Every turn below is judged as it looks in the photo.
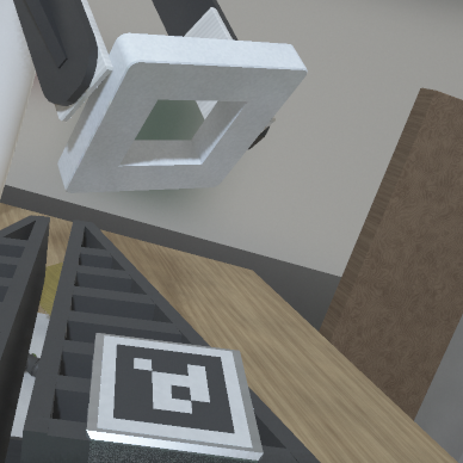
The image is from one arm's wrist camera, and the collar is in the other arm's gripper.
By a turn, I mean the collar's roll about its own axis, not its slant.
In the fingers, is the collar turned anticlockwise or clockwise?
anticlockwise
